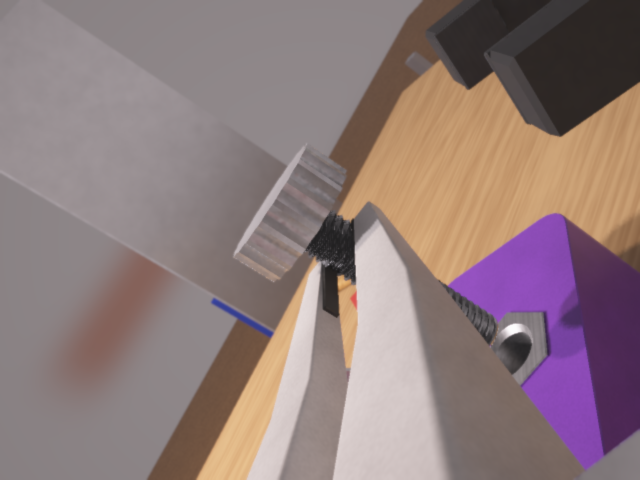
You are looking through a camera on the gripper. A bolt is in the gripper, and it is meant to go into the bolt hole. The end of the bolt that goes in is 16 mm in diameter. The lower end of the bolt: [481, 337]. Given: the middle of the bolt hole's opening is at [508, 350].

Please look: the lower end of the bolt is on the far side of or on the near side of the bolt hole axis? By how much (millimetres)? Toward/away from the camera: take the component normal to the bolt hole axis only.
Near side, 10.2 mm
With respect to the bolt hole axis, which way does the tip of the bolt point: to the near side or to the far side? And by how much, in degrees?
Near side, 2°
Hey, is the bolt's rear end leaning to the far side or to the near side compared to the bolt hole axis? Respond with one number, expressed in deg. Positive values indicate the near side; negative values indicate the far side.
-2
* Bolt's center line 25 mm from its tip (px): [418, 296]
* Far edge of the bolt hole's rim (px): [495, 343]
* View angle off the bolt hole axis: 55°
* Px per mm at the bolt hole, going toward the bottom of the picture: 3.0
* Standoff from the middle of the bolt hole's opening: 17.6 mm
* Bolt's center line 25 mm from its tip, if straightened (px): [419, 297]
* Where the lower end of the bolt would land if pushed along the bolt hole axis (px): [522, 364]
